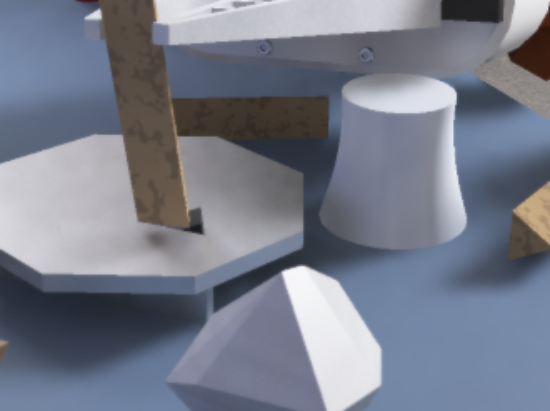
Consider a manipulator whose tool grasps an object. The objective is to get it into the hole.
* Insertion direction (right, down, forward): [-0.02, 0.92, 0.39]

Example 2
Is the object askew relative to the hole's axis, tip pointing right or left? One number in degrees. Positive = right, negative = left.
7

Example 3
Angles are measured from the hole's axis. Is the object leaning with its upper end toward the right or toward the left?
Its upper end is leaning toward the left.
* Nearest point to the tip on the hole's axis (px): (183, 210)
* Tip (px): (171, 217)

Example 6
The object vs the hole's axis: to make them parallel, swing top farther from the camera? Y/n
Yes

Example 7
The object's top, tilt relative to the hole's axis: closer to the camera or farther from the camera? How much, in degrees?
Closer, 2 degrees
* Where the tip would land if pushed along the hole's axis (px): (171, 227)

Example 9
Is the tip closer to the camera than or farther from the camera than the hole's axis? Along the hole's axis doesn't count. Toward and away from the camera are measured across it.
Closer

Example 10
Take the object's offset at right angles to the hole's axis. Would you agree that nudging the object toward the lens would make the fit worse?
Yes
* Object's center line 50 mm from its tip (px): (140, 30)
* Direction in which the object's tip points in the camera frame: [0.10, 0.90, 0.43]
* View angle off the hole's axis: 64 degrees
